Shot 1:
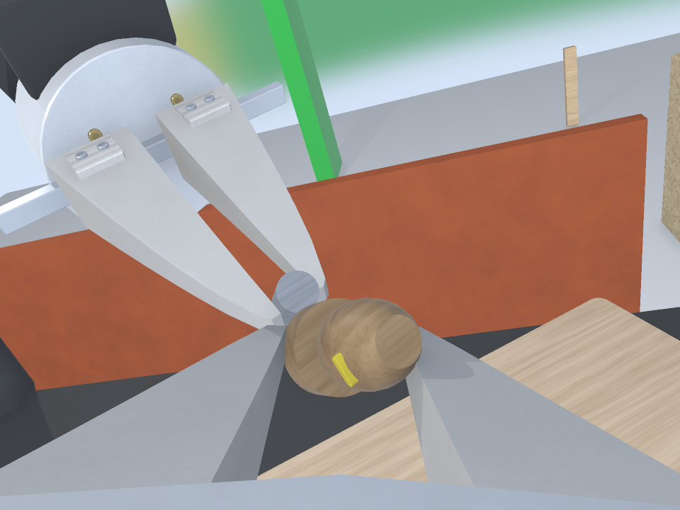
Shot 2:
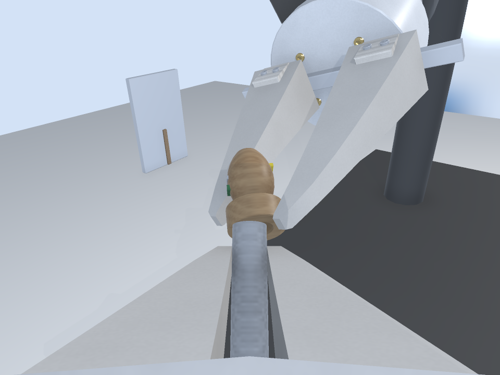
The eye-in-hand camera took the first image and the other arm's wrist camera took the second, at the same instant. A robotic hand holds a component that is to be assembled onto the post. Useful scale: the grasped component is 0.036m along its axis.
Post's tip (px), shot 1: (298, 291)
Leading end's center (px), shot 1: (325, 348)
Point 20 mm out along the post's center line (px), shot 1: (309, 268)
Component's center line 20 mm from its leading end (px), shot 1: (361, 344)
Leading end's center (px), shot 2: (257, 229)
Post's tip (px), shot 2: (249, 225)
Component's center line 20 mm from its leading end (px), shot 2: (251, 185)
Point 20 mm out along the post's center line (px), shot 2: (249, 170)
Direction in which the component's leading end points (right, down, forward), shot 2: [0.11, 0.83, -0.54]
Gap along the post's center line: 3 mm
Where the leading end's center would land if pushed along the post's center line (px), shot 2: (257, 237)
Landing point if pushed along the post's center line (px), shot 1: (323, 349)

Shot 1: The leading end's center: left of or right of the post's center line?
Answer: Right

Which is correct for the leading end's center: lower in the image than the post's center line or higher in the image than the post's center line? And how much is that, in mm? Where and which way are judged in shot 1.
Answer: 15 mm lower

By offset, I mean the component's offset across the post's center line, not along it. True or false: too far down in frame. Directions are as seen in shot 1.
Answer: True

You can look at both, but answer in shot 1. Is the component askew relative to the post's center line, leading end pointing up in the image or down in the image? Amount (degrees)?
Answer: 5.8 degrees up

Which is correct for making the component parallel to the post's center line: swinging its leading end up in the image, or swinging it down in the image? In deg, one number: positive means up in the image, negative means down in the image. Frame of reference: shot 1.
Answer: -5.8

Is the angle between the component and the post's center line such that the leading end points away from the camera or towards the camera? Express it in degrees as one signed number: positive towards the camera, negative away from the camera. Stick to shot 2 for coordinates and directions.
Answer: 11.8

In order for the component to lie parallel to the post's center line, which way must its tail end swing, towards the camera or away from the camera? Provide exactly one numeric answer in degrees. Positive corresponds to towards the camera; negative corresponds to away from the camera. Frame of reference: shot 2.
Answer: 11.8

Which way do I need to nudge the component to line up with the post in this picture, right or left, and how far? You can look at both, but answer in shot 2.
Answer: Left, 3 mm

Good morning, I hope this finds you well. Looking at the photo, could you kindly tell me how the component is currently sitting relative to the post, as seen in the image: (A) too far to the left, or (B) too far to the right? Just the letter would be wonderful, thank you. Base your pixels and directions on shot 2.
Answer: B
